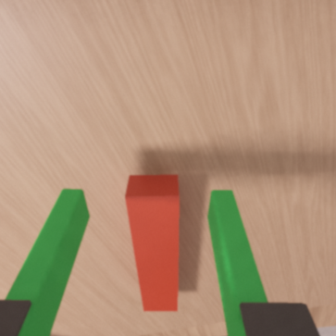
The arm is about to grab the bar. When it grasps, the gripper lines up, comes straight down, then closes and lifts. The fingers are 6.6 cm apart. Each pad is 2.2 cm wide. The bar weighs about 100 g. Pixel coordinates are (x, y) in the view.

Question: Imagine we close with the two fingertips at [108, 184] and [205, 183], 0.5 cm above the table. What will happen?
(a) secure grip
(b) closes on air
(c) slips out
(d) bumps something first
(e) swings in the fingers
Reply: a
